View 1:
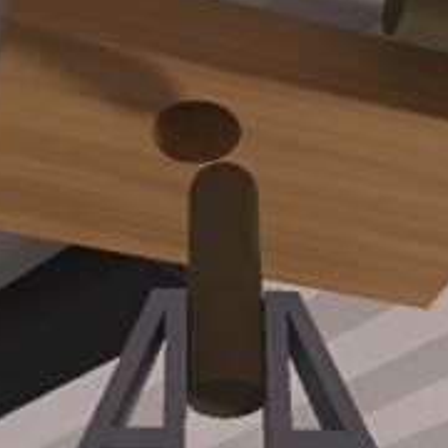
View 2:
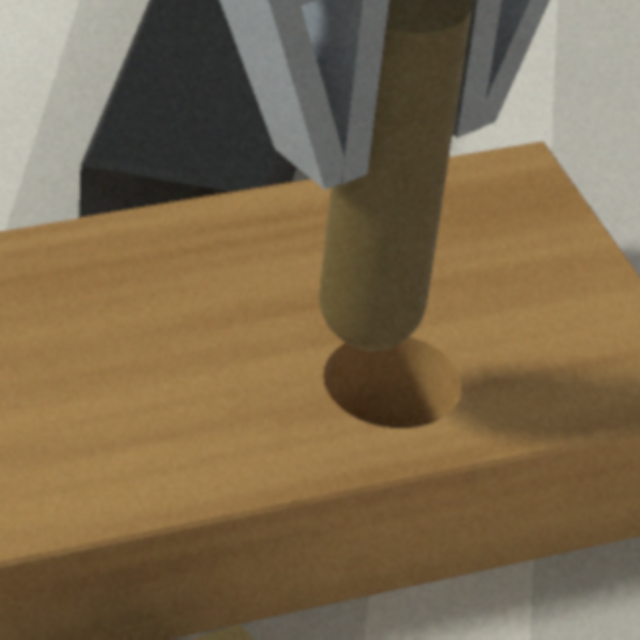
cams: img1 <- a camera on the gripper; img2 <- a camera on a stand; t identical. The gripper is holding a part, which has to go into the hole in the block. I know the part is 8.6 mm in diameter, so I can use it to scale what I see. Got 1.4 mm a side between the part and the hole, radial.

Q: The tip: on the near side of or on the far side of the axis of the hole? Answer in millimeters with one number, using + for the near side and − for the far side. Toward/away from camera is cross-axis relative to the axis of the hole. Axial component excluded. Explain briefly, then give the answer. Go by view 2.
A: View 2: tip at (367, 336), hole at (392, 380)
View 1: tip at (223, 171), hole at (196, 132)
Let g be the gap along the axis, d the offset away from view 2's camera, and s the offset to the right in view 2
s ≈ -2.5 mm
In view 2 it looks 3.2 mm out along the axis: 0.74 g + 0.67 d + 0.01 s = 3.2
In view 1 it looks 3.4 mm across the axis (right is positive): -0.69 d - 0.72 s = 3.4
Solving: g = 6.5 mm, d = -2.3 mm
Answer: 2.3
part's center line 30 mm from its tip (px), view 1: (225, 378)
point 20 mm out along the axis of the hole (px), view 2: (419, 190)
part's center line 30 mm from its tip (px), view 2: (408, 28)
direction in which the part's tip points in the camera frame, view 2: [-0.06, 0.79, 0.62]
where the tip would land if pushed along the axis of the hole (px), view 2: (360, 394)
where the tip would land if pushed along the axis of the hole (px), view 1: (222, 133)
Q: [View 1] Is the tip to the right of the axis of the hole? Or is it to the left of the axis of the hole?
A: right
